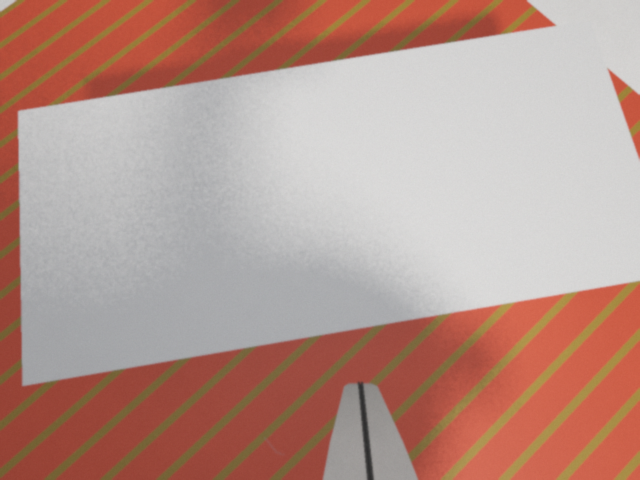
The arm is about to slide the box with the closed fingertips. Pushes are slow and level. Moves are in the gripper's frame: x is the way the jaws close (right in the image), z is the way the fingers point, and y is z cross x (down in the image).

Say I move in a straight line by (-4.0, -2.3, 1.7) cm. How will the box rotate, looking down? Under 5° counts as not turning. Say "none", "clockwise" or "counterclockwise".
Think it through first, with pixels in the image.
The push goes from (359, 392) to (221, 287).
In the image, it goes mostly left.
The center of mass is at (329, 213). Projected to the push's height, it's at (329, 219).
The push's line passes below the center of mass.
Pushing left, below the center of mass, turns it clockwise.
Answer: clockwise

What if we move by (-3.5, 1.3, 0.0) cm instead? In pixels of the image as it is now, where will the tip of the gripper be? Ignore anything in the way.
(238, 425)

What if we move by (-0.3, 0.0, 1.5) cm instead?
(345, 355)

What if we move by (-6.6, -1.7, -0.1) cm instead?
(106, 344)
